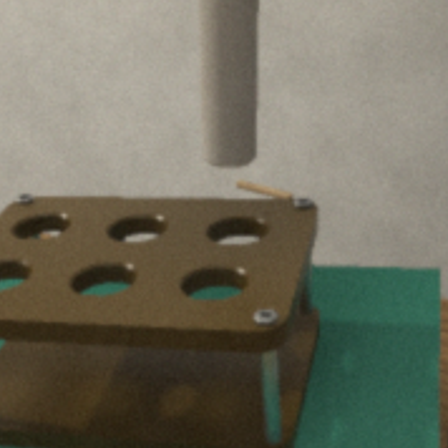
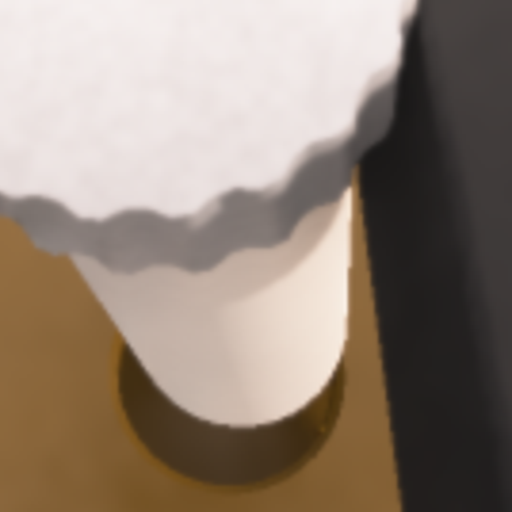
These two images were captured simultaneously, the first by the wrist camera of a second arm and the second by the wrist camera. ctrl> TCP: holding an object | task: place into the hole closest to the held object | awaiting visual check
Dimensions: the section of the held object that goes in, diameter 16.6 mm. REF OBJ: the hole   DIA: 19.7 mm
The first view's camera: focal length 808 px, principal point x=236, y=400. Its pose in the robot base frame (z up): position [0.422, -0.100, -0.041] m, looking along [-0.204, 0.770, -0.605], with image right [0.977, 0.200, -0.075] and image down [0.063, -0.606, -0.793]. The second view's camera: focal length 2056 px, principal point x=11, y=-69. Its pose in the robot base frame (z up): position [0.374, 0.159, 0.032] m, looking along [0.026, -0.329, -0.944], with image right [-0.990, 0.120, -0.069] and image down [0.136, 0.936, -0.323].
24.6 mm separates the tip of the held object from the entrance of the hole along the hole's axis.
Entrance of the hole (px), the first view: x=237, y=229
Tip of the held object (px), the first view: x=229, y=158
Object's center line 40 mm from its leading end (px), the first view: x=228, y=18
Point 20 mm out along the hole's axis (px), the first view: x=233, y=170
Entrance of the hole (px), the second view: x=226, y=372
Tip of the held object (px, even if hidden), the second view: x=239, y=319
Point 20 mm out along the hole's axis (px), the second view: x=233, y=342
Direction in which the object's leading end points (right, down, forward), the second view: [0.15, 0.33, 0.93]
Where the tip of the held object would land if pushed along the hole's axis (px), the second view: x=229, y=359
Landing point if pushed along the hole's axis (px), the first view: x=235, y=231

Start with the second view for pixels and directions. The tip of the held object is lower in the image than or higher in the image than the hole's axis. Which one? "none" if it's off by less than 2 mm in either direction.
none

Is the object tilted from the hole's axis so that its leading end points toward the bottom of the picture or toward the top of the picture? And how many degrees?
Down, 0.3°

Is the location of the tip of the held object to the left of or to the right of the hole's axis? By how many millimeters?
Right, 0.4 mm

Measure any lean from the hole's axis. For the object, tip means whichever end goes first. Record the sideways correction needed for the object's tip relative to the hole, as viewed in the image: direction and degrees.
Left, 4.4°

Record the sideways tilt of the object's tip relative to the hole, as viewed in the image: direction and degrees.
Right, 4.4°
